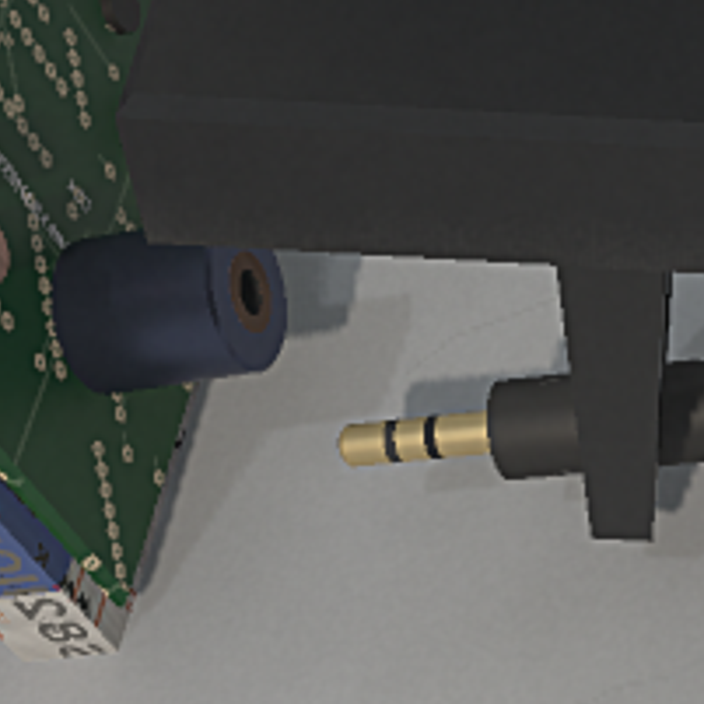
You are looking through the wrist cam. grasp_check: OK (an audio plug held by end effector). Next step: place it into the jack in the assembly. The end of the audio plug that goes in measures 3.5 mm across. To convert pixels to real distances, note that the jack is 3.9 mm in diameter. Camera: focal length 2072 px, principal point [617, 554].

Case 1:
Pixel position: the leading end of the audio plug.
[344, 446]
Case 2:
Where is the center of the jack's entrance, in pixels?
[250, 292]
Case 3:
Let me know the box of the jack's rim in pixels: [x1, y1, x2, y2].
[238, 268, 262, 315]
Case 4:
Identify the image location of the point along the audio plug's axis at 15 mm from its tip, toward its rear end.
[516, 429]
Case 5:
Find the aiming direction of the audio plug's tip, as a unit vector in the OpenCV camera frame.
[-0.95, 0.08, 0.30]
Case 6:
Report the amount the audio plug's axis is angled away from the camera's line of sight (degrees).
66
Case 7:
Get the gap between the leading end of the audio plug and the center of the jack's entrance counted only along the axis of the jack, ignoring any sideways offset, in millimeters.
7.7
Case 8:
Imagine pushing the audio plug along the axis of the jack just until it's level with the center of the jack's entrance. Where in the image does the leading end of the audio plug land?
[261, 457]
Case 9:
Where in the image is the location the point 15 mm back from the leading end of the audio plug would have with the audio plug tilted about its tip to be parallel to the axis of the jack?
[513, 423]
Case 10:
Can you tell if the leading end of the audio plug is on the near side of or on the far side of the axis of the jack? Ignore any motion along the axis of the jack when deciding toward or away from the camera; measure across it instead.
Near side
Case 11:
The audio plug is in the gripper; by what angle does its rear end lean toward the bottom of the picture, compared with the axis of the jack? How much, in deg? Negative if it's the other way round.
2
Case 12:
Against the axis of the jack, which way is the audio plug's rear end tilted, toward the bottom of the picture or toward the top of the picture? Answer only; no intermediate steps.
Down
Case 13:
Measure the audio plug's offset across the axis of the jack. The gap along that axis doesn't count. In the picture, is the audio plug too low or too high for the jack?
It's too low in the picture.
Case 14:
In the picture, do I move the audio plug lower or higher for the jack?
Move it higher in the picture.
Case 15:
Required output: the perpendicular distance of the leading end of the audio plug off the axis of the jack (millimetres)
14.0
